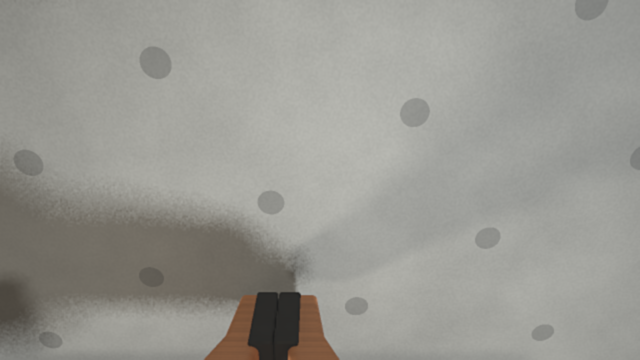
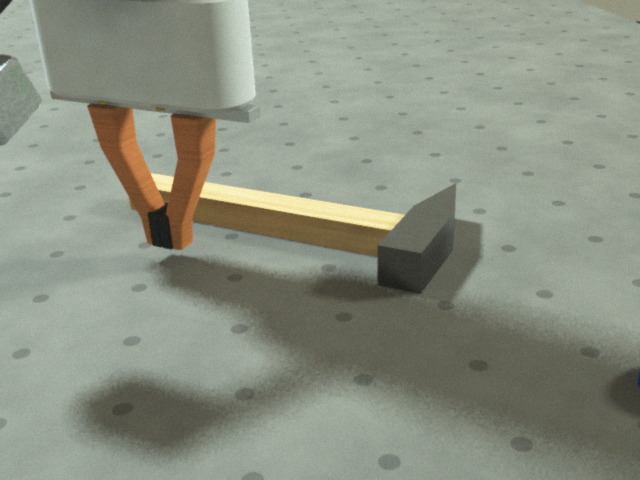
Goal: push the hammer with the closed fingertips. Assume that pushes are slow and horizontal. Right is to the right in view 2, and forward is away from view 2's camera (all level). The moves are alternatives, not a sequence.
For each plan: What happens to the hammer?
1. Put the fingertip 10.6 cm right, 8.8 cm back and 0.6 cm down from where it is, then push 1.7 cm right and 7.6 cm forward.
It slides along with almost no turn.
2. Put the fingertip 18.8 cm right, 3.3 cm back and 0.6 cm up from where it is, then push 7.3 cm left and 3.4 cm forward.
It slides along with almost no turn.
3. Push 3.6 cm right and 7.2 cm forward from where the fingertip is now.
It slides, and turns clockwise by about 20° (seen from above).
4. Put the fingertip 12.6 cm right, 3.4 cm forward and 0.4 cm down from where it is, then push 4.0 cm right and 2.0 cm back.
It slides, and turns clockwise by about 35° (seen from above).
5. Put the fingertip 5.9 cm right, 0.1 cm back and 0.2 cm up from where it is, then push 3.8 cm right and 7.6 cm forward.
It slides, and turns clockwise by about 50° (seen from above).
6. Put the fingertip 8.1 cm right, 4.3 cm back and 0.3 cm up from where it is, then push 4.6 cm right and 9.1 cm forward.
It slides, and turns clockwise by about 60° (seen from above).
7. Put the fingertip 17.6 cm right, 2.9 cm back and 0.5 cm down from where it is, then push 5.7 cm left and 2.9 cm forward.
It slides along with almost no turn.
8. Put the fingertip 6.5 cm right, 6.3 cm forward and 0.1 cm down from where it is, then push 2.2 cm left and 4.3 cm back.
It slides, and turns counterclockwise by about 20° (seen from above).
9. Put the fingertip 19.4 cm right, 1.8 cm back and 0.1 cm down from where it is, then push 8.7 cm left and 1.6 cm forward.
It slides along with almost no turn.
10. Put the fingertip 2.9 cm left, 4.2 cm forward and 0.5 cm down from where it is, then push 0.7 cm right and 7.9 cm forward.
It slides, and turns clockwise by about 15° (seen from above).
